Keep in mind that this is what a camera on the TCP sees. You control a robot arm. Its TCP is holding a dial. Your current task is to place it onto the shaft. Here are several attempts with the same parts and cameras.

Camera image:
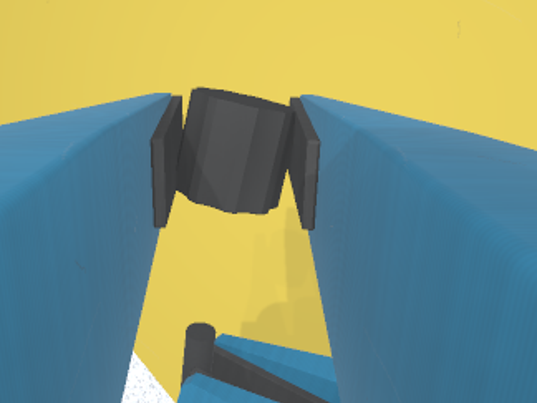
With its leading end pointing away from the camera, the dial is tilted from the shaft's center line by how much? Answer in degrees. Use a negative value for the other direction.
-5

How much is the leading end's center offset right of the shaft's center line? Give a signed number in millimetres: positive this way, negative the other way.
1.9

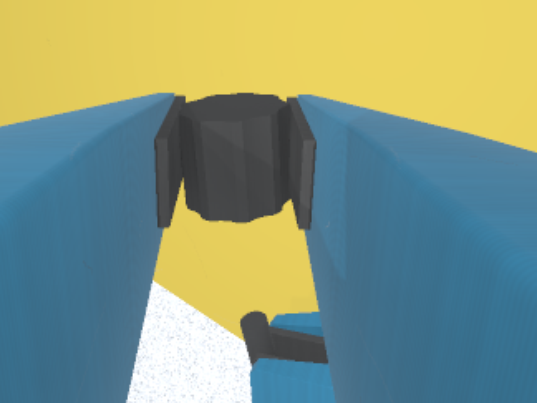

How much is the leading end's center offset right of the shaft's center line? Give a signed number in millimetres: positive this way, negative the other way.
3.5

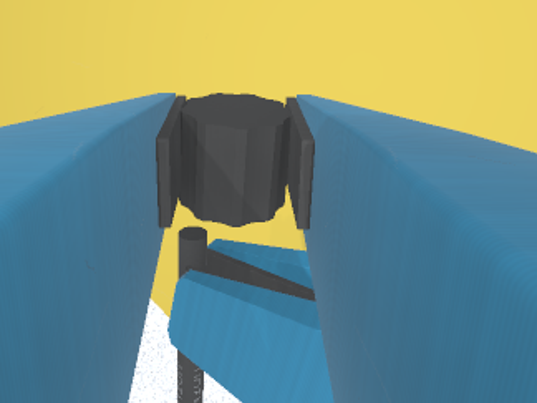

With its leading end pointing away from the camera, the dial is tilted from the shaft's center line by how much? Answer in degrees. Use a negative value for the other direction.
3

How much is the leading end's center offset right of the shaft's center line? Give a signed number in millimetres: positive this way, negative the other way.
7.9

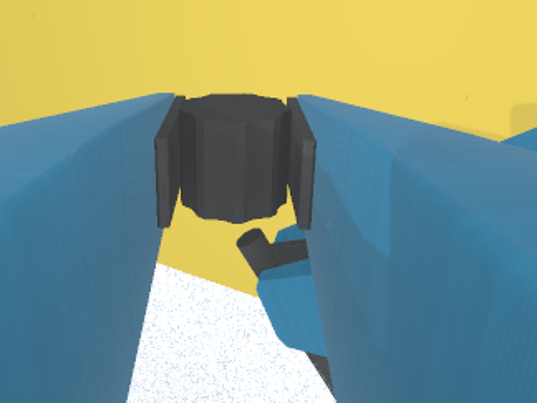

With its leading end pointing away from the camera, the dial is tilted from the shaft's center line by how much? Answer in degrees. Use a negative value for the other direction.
10

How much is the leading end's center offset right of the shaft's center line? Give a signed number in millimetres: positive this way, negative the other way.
1.6

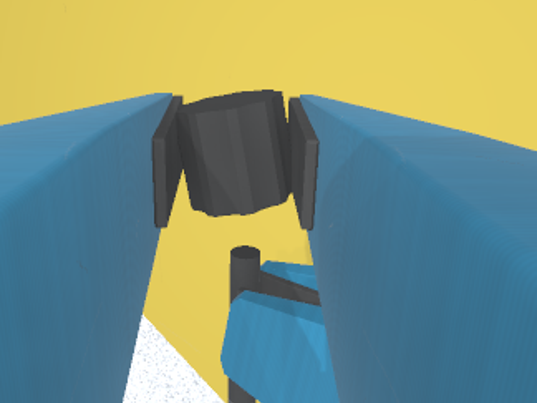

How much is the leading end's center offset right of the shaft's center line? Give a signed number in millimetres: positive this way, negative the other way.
-0.5

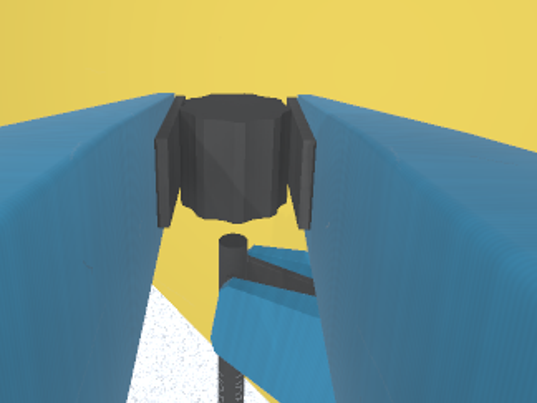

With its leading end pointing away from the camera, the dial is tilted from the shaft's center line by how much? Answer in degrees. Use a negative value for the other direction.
0

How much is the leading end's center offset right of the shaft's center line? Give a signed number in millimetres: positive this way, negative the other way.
0.0

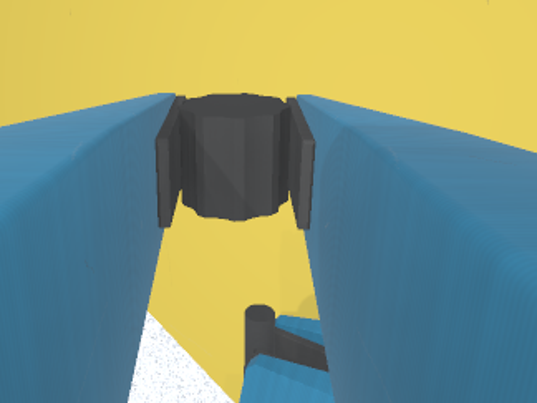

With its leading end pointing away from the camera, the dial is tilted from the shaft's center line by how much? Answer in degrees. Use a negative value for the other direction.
2

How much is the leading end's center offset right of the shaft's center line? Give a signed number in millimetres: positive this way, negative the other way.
-5.4

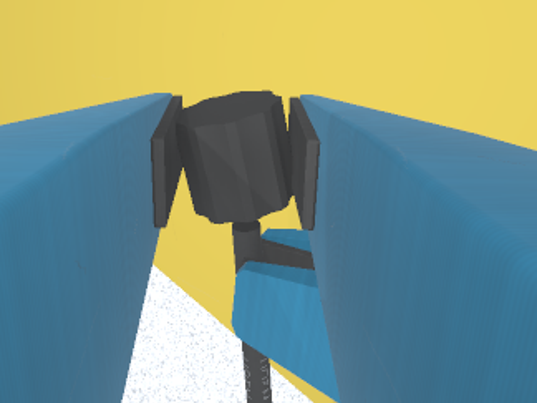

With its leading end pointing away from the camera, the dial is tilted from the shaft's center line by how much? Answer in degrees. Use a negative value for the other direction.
0

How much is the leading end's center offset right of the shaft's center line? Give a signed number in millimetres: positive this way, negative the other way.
0.4
